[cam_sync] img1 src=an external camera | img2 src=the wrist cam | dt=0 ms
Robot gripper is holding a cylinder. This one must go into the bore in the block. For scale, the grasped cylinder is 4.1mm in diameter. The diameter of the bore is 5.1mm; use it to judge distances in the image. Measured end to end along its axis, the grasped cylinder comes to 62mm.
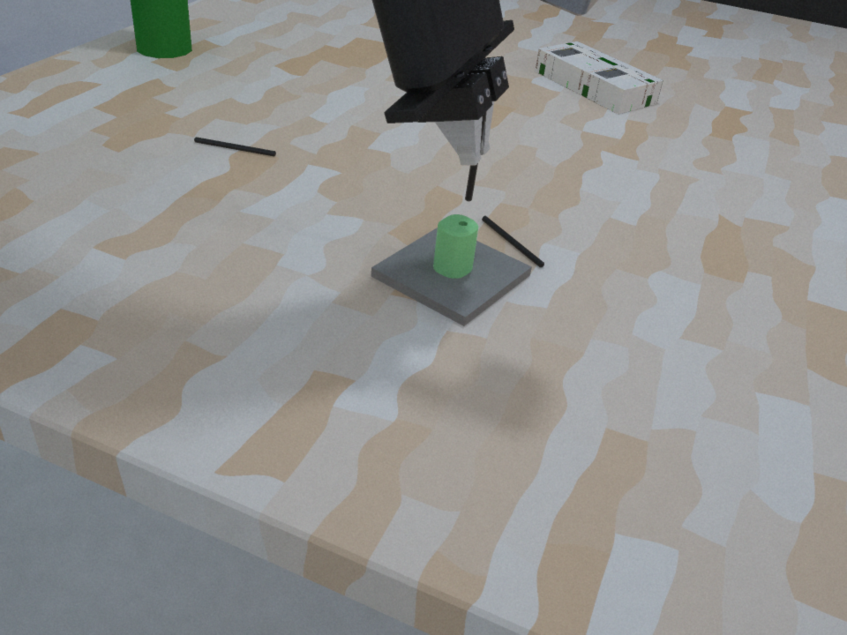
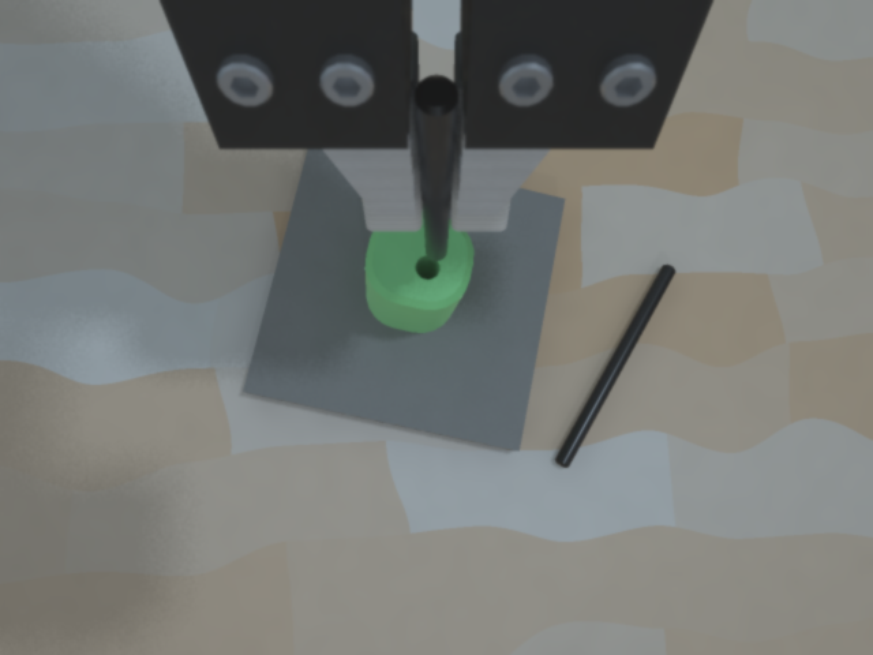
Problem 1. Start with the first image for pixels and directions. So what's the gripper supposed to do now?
Tilt the cylinder's rear end 6° away from the camera, pivoting on its tip. Move the cylinder 1 mm left. Then slide it straight in.
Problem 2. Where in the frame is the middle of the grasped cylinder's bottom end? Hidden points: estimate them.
(468, 200)
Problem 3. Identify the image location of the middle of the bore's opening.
(463, 223)
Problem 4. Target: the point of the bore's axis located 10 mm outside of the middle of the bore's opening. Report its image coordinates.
(465, 208)
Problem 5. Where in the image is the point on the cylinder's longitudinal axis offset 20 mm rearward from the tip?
(473, 169)
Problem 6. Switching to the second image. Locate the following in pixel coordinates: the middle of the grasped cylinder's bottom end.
(436, 251)
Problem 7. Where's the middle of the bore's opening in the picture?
(427, 267)
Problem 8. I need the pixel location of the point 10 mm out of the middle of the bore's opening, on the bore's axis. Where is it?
(432, 253)
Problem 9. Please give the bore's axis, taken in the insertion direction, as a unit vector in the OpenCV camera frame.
[-0.09, 0.18, 0.98]
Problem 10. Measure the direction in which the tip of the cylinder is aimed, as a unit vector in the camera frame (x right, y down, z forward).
[0.00, 0.12, 0.99]
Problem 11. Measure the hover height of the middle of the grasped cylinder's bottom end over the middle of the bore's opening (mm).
15 mm
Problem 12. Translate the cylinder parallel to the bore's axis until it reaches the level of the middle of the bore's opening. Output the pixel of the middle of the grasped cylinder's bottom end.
(429, 272)
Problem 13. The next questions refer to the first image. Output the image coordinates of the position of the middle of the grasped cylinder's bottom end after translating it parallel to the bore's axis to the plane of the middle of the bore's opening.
(465, 223)
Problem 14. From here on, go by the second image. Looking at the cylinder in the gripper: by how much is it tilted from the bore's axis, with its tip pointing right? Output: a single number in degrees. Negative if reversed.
4
